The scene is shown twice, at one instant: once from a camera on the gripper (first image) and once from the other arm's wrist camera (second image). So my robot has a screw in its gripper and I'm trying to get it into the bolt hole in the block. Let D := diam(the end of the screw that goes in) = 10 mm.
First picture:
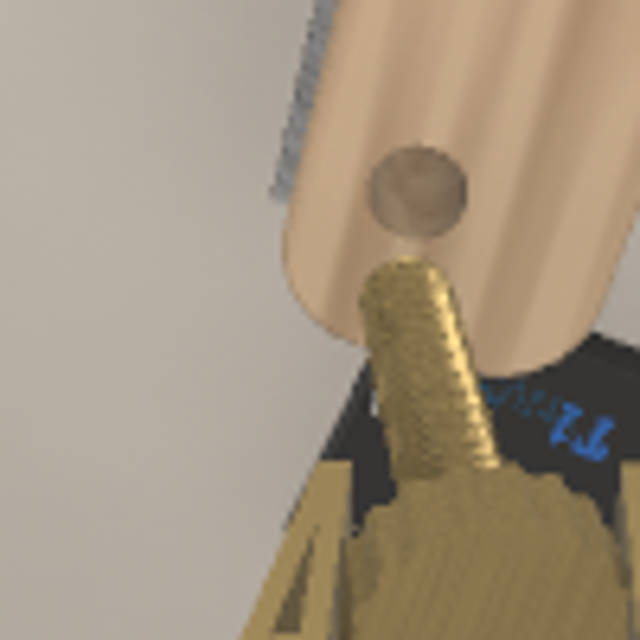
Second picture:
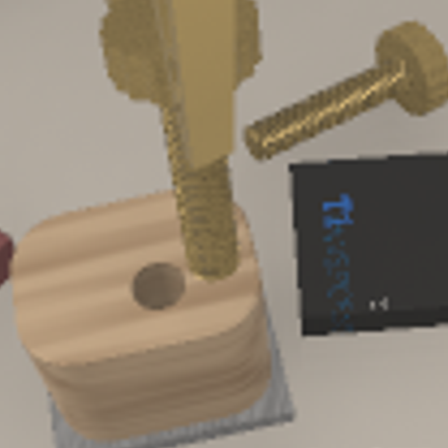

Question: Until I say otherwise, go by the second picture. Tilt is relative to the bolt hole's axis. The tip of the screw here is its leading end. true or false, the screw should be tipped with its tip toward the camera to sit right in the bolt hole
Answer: false
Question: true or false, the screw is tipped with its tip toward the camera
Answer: true
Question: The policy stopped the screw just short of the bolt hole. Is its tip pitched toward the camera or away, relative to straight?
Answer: Its tip is pitched toward the camera.
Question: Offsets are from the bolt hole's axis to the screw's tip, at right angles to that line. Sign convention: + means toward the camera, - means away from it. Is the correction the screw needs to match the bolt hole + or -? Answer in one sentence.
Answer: The correction is +.
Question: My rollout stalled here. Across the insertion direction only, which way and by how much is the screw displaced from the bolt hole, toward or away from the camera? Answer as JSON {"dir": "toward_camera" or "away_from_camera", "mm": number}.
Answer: {"dir": "away_from_camera", "mm": 1.4}
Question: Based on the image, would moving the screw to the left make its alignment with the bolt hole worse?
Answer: No
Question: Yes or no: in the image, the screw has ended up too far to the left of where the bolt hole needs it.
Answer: No
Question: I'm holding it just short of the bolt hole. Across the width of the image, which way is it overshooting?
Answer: To the right.
